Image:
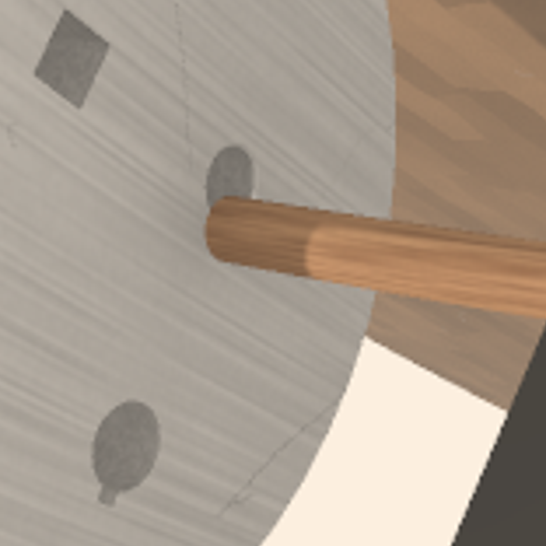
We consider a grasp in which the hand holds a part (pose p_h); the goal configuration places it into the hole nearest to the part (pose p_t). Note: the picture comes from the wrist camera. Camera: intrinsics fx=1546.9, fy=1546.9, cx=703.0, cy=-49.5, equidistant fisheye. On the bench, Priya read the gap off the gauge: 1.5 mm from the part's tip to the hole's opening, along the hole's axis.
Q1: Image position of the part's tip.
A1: [227, 228]
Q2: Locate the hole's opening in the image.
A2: [233, 182]
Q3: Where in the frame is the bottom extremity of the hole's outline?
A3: [225, 217]
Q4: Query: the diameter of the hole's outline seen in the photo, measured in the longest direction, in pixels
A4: 72 px
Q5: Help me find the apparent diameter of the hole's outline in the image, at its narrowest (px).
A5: 47 px
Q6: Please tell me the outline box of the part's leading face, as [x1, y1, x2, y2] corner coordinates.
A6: [205, 195, 249, 261]
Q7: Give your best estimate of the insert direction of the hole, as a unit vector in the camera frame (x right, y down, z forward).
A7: [-0.90, -0.07, 0.44]
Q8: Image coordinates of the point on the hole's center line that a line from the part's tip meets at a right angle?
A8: [246, 185]
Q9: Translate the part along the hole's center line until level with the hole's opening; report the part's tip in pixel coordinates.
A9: [214, 225]
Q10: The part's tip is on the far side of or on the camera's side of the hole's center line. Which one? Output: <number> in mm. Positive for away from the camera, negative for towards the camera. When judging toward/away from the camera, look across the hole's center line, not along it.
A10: -1.1
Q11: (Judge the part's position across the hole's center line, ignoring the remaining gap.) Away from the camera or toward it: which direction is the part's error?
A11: Toward the camera.
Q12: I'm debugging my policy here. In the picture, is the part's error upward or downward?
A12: Downward
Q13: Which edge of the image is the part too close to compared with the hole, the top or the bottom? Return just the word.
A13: bottom
